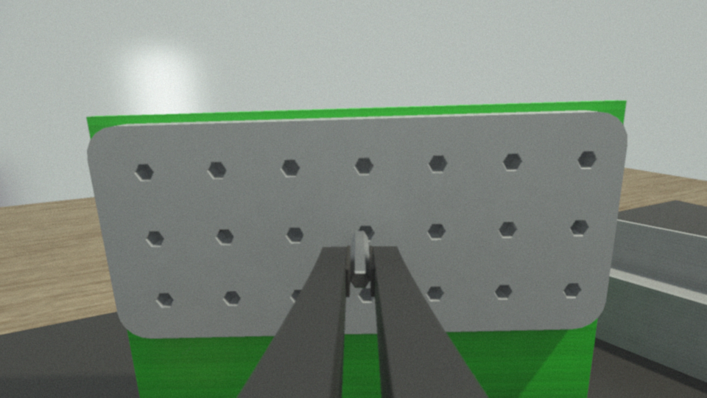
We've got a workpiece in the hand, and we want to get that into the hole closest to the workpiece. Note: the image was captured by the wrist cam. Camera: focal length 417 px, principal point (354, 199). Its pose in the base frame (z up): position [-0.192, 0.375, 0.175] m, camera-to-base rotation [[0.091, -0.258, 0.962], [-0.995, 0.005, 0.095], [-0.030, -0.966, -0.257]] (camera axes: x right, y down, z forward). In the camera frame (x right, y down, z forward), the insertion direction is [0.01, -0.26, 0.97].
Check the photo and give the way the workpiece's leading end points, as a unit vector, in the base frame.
[1.00, 0.08, 0.00]
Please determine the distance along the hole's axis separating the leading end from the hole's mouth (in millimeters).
7.5
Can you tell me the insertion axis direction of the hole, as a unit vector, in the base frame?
[1.00, 0.08, 0.00]
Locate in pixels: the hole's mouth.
(365, 233)
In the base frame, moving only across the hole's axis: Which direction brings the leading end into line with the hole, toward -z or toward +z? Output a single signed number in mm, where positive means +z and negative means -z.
-1.4
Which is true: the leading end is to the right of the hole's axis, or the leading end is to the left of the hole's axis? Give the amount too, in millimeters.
2.0 mm left
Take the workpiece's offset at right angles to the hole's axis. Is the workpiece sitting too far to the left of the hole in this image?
Yes
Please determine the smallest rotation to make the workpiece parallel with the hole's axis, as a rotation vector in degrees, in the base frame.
[0, 0, 0]
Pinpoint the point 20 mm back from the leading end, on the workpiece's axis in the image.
(359, 262)
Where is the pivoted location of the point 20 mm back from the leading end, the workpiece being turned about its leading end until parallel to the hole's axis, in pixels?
(359, 262)
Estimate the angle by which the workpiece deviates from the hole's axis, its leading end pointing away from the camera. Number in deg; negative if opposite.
0.0
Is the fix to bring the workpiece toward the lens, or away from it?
Away from the lens, 1.4 mm.
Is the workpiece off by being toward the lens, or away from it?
Toward the lens, 1.4 mm.
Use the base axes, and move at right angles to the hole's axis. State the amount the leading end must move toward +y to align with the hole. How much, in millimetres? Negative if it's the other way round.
-2.0
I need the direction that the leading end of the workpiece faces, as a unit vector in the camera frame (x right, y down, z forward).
[0.01, -0.26, 0.97]
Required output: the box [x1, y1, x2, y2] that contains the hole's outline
[357, 226, 374, 241]
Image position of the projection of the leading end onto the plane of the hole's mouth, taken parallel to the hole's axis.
(359, 229)
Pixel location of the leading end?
(359, 237)
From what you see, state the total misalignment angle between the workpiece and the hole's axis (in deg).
0.0
